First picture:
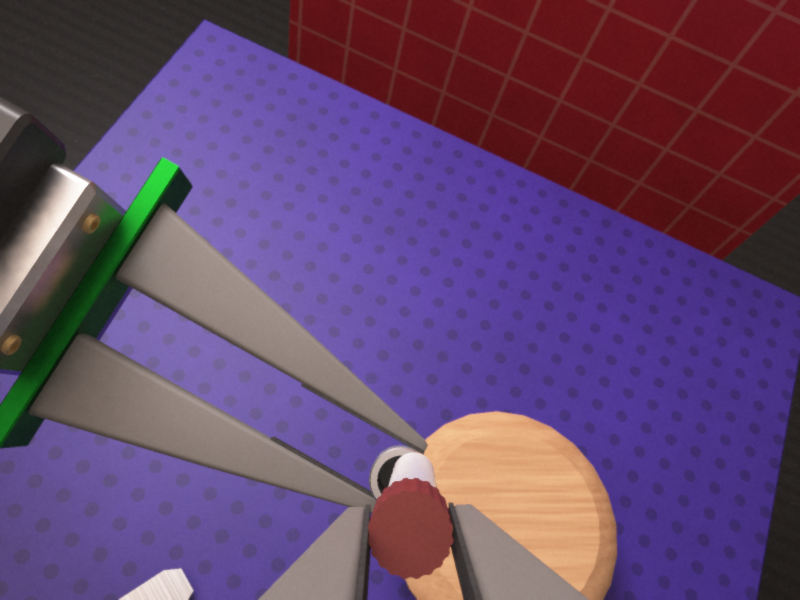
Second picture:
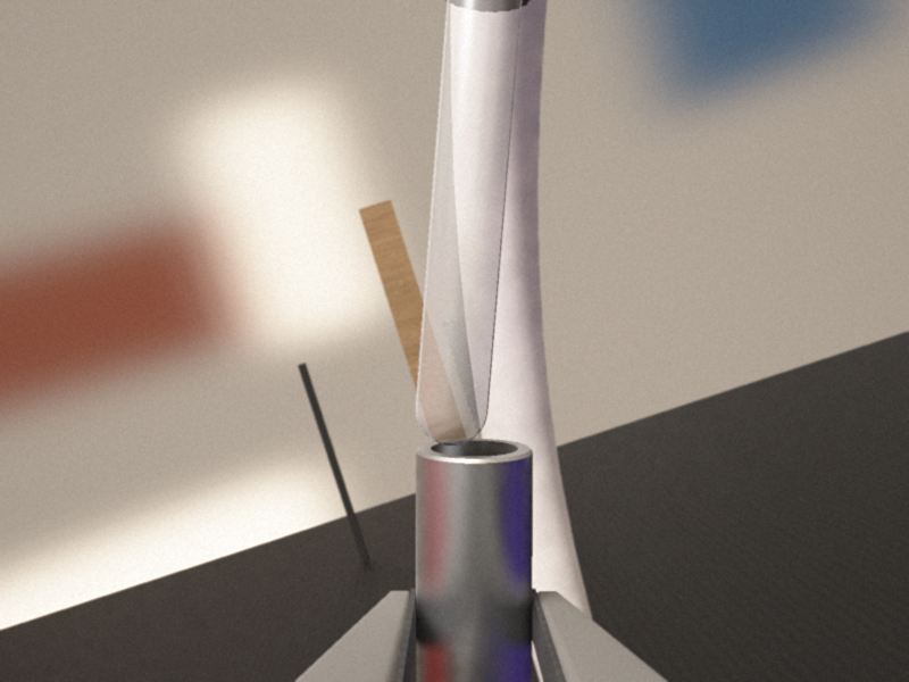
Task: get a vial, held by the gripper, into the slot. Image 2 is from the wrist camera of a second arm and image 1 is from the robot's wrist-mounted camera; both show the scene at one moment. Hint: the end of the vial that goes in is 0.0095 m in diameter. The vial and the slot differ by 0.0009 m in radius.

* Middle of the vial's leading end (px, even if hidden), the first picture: [413, 470]
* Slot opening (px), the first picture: [401, 480]
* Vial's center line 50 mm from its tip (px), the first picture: [411, 507]
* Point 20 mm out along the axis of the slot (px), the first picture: [402, 486]
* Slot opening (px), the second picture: [474, 448]
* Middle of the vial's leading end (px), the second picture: [449, 444]
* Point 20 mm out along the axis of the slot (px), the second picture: [474, 293]
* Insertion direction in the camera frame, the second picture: [0.00, 1.00, 0.05]
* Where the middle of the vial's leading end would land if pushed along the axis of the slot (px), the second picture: [449, 445]
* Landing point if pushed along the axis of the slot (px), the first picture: [413, 470]

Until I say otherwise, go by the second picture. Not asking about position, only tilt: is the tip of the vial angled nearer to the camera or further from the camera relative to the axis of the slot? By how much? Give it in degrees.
0°

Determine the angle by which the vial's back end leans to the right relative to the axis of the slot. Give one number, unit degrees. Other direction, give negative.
+5

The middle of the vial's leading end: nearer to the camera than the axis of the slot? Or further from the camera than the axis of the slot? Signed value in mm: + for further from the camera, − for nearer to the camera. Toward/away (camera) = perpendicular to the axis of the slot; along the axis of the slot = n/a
+2

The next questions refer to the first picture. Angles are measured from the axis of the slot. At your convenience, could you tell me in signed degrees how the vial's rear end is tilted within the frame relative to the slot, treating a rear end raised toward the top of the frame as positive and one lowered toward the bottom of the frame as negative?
-4°

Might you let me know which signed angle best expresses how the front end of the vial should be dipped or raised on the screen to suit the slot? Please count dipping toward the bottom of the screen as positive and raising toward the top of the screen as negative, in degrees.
+4°
